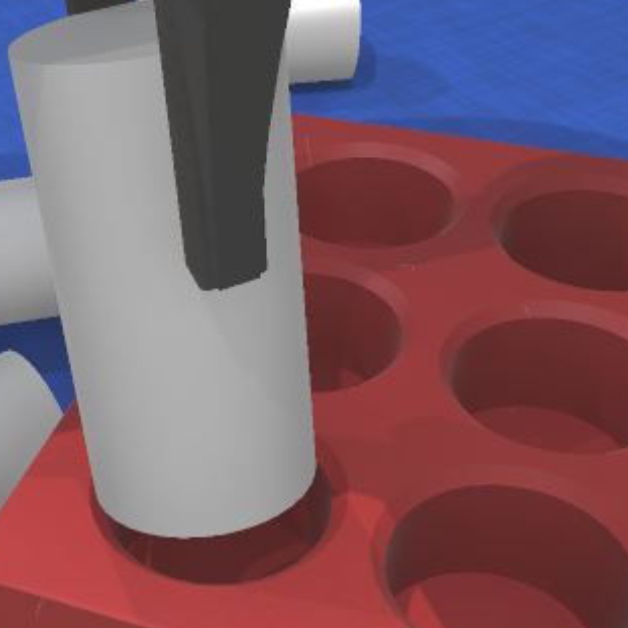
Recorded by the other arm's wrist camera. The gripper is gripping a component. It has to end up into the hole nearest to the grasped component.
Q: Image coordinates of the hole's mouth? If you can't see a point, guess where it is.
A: (217, 487)
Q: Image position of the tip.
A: (204, 472)
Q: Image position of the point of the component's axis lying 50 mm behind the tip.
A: (152, 92)
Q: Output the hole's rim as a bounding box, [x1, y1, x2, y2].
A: [104, 411, 332, 574]
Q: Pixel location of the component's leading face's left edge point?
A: (96, 483)
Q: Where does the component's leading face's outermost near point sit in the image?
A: (201, 537)
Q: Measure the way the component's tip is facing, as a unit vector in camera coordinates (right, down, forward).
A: [0.15, 0.82, 0.55]
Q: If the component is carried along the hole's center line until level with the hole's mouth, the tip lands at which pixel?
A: (204, 491)
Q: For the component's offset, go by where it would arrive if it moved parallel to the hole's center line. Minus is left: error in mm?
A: -2 mm
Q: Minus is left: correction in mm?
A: 2 mm
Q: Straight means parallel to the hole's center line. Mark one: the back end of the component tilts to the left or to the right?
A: left
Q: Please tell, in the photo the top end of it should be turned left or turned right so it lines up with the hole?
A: right
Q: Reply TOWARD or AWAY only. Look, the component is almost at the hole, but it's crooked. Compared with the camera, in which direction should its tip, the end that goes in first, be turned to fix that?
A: AWAY
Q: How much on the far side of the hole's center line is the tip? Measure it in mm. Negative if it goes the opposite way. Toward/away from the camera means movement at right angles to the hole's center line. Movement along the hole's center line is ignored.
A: -1
